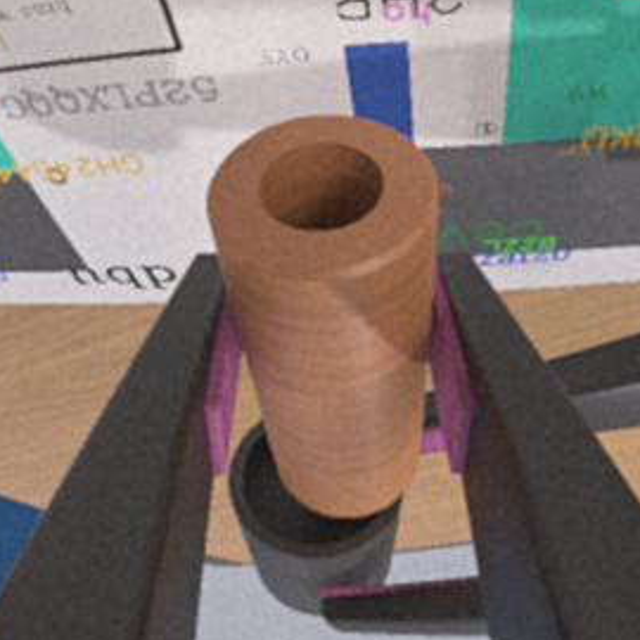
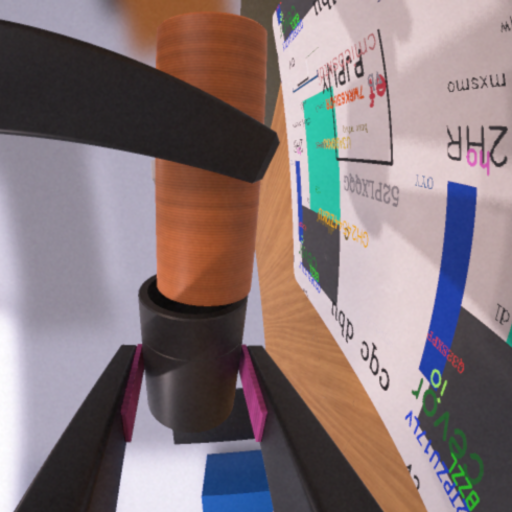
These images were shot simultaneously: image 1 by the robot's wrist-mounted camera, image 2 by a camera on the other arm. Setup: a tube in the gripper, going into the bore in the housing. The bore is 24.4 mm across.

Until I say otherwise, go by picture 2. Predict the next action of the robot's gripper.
Tilt the tube's rear end 2 degrees towards the camera, pivoting on its tip. Move the tube 2.7 mm left and 5.1 mm away from the camera. Then guide it straight in.
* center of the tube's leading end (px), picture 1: [347, 450]
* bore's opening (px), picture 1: [316, 476]
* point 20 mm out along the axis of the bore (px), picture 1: [311, 421]
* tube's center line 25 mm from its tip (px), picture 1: [339, 371]
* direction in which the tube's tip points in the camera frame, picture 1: [0.05, 0.71, 0.70]
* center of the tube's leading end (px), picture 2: [204, 283]
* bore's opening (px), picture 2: [193, 289]
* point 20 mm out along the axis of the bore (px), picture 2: [194, 216]
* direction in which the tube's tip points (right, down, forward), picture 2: [-0.02, 0.87, 0.50]
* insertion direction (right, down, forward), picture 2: [-0.02, 0.85, 0.53]
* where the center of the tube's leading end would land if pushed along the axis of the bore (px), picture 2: [203, 299]
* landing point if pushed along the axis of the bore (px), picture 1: [347, 462]

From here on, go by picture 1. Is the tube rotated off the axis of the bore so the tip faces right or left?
right

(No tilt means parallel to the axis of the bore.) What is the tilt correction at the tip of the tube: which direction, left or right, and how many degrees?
Left, 2°
